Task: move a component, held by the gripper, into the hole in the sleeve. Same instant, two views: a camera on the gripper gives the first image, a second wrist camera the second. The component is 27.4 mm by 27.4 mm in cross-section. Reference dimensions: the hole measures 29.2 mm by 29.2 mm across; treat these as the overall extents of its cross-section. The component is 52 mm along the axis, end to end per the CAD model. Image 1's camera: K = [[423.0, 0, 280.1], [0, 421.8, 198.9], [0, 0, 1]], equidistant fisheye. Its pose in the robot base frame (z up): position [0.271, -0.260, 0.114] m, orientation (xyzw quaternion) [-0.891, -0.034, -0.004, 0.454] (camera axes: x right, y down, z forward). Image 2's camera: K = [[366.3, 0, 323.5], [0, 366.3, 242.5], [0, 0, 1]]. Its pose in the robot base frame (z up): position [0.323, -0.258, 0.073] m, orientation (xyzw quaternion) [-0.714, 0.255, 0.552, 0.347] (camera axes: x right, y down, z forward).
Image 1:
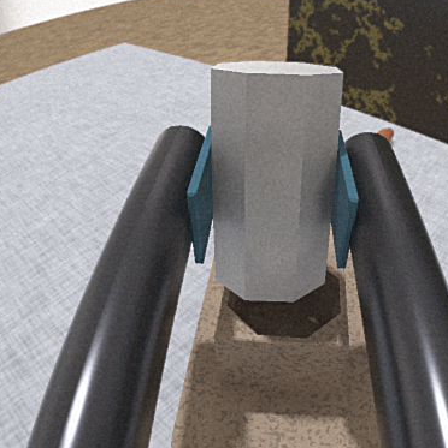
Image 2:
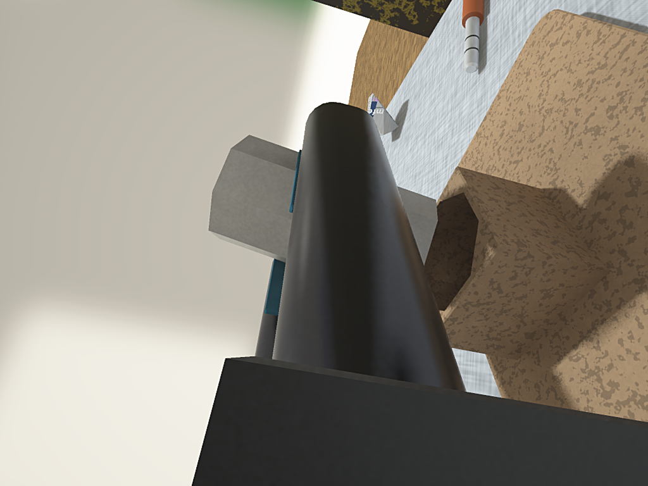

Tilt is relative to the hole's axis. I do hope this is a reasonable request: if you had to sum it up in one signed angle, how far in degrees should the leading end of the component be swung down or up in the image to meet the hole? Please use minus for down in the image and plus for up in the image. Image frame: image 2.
+7°
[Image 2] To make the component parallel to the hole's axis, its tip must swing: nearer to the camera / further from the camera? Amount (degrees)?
further, 11 degrees
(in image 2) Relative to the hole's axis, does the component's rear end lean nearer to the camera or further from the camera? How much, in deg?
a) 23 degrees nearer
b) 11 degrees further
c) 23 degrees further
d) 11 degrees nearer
b
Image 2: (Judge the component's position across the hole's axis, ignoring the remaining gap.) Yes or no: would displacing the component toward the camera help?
Yes
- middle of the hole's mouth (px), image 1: (285, 292)
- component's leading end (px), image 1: (270, 269)
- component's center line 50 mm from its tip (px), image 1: (276, 74)
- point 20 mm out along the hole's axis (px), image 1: (289, 235)
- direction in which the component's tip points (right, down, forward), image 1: [-0.04, 0.92, 0.40]
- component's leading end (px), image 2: (414, 252)
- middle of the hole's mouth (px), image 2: (441, 252)
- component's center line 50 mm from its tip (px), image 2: (239, 190)
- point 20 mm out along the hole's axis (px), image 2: (367, 235)
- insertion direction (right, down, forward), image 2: [0.97, 0.21, 0.15]
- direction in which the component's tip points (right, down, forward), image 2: [0.94, 0.33, -0.03]
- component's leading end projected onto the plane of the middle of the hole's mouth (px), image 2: (432, 256)
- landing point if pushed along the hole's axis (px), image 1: (270, 282)
